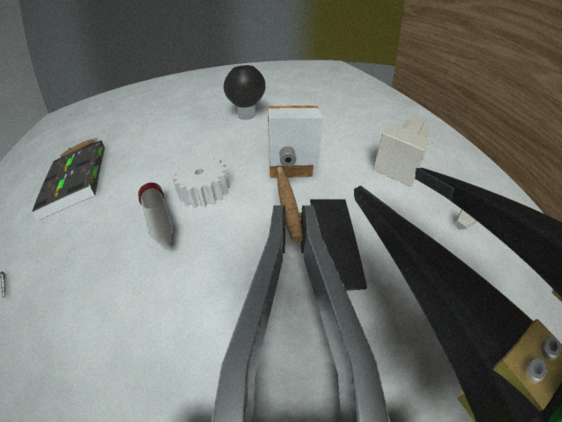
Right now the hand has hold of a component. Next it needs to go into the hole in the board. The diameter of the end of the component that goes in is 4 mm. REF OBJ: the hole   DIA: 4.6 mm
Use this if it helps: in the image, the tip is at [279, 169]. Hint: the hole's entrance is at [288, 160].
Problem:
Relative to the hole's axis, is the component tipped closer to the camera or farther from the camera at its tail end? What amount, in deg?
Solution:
farther, 1.1°

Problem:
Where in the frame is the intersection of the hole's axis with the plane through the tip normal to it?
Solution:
[288, 161]

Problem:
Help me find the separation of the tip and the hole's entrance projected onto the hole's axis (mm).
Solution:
2.2 mm

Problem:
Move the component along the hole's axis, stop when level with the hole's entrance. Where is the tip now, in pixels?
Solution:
[279, 167]

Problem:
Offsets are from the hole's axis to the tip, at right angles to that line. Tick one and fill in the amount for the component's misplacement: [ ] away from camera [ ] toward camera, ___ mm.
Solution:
Away from camera, 5.3 mm

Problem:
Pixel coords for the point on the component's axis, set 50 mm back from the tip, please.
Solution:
[292, 220]

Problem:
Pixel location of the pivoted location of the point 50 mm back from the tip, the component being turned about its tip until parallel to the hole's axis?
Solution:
[284, 220]
